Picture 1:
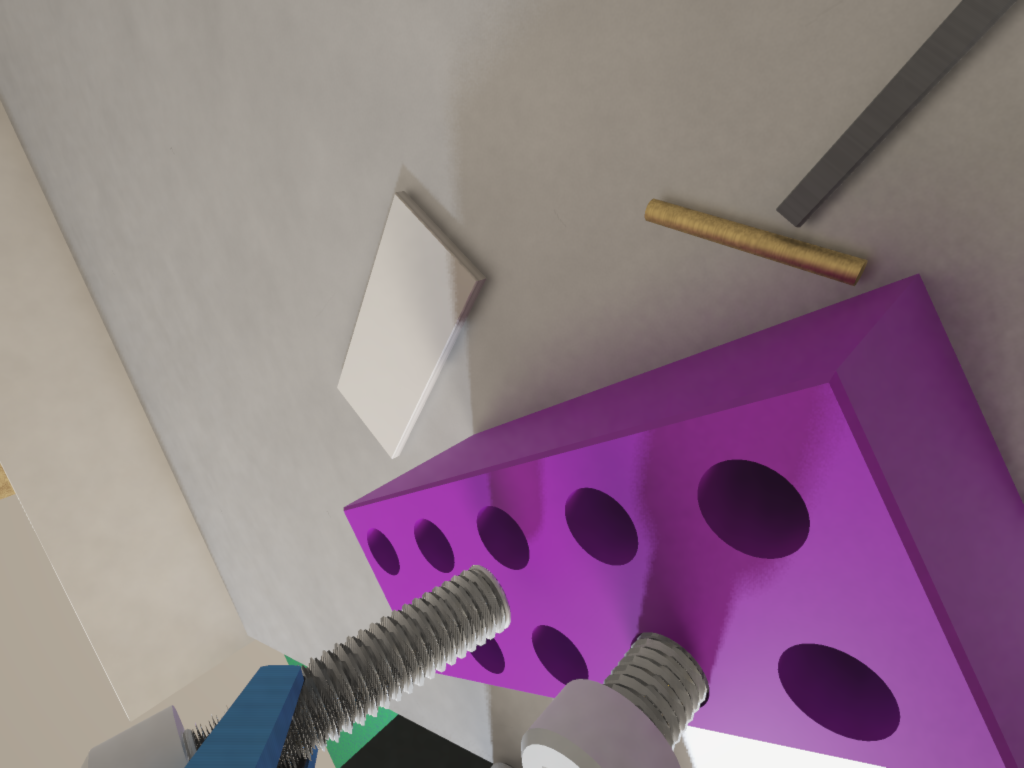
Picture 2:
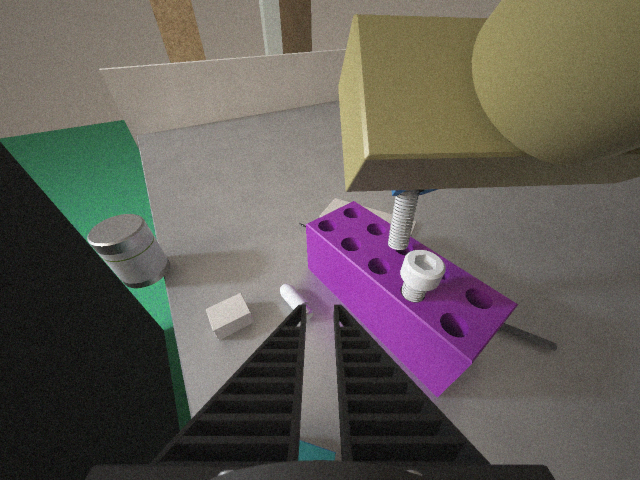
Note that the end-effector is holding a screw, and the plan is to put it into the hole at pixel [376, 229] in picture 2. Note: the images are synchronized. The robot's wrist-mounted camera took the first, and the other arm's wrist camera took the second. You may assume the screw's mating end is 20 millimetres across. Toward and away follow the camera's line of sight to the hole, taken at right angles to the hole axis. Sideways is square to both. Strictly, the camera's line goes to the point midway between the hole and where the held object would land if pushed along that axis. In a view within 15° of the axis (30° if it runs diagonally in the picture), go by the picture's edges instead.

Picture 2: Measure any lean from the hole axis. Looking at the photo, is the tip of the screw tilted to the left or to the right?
To the right.

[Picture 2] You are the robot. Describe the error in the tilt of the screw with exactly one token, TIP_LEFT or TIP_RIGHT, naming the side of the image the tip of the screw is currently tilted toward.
TIP_RIGHT

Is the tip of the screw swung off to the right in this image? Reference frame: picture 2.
Yes.

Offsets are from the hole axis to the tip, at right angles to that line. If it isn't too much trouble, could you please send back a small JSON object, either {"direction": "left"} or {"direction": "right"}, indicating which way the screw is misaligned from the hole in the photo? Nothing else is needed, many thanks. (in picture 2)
{"direction": "right"}

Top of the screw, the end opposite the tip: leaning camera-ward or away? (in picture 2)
Away

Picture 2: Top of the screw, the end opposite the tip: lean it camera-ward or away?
Camera-ward

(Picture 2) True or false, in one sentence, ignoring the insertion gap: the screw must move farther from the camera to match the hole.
True, it must move farther from the camera.
